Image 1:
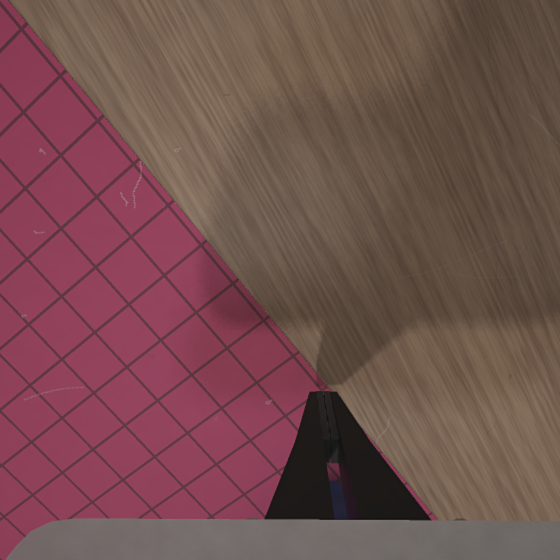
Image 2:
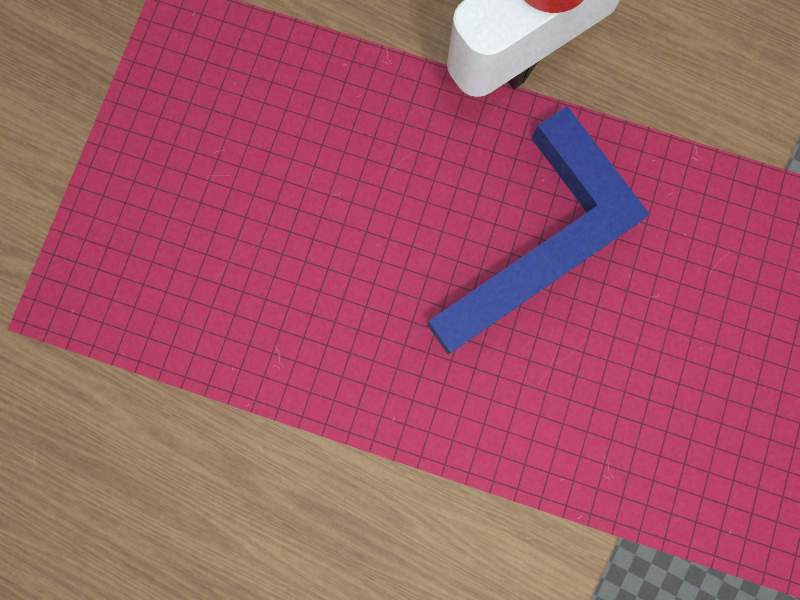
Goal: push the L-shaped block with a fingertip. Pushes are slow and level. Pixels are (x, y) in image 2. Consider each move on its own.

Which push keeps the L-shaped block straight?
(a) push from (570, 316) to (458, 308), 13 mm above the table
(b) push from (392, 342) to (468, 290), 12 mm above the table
(b)
